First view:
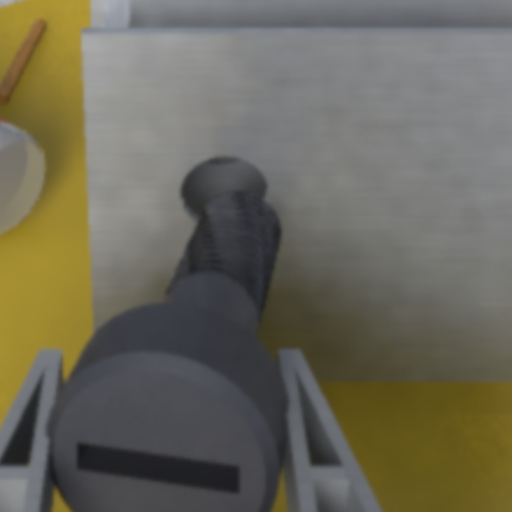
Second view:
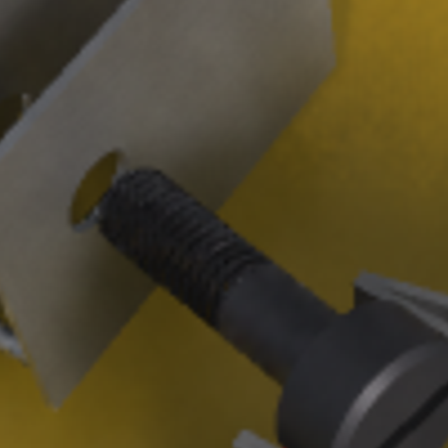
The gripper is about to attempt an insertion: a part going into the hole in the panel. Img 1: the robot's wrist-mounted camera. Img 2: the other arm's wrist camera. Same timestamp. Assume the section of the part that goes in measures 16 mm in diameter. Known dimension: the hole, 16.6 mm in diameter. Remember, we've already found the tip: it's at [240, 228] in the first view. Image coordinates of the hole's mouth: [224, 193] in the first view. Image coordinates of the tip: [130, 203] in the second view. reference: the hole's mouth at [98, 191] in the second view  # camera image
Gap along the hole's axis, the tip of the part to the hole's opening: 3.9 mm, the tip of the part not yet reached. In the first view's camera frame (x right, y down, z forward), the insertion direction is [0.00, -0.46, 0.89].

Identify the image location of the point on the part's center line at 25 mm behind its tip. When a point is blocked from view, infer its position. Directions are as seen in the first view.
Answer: [219, 290]

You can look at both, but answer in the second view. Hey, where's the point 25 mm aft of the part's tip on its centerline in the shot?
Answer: [217, 274]

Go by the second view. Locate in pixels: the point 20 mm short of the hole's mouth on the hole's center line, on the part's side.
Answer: [188, 244]

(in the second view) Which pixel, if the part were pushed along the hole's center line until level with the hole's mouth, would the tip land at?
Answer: [113, 193]

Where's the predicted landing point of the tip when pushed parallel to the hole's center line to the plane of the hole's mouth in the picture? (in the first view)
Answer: [239, 216]

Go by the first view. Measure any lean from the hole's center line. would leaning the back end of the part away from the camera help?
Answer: yes

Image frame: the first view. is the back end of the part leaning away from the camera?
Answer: no

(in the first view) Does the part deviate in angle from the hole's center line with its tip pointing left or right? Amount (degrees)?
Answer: 11 deg right

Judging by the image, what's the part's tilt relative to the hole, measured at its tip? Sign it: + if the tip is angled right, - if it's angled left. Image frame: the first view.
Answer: 11°

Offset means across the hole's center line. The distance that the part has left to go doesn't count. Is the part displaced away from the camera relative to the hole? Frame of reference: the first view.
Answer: Yes

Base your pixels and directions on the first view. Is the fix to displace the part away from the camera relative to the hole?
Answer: No
